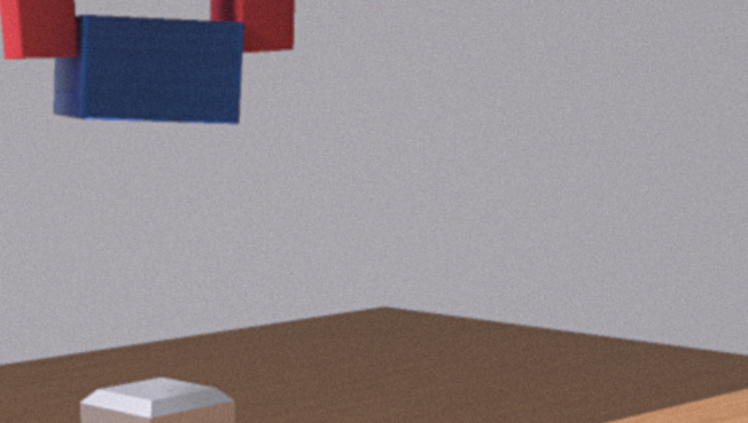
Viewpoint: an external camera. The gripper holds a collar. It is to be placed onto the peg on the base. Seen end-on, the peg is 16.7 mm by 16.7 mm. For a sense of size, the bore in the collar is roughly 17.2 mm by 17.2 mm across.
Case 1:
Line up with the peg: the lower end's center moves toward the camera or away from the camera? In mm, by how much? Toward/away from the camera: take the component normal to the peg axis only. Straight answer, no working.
away, 1 mm

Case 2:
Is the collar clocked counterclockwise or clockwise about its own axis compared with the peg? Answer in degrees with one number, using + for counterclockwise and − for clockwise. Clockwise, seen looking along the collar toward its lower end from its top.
-27

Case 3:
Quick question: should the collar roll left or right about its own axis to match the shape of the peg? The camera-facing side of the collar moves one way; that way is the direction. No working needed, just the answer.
right

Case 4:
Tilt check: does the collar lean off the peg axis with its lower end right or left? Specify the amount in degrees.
left, 4°

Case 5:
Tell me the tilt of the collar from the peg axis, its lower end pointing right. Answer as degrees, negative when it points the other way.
-4

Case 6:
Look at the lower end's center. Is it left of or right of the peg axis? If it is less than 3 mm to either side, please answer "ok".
ok

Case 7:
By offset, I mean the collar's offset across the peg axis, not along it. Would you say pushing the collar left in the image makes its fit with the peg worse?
Yes

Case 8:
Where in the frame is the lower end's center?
(143, 119)

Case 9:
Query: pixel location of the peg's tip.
(156, 388)

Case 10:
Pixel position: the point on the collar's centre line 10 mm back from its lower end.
(145, 50)

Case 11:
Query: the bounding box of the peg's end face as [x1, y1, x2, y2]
[98, 377, 215, 400]

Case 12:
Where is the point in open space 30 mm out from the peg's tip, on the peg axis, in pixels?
(150, 190)

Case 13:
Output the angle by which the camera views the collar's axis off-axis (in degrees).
89°

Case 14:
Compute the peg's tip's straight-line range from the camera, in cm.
24.0 cm

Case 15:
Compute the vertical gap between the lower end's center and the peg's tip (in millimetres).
41 mm

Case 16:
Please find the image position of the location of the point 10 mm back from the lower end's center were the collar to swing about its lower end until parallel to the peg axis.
(141, 50)

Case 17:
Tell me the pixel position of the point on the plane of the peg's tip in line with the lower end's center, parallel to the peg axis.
(152, 389)

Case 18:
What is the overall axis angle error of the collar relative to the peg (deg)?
4°
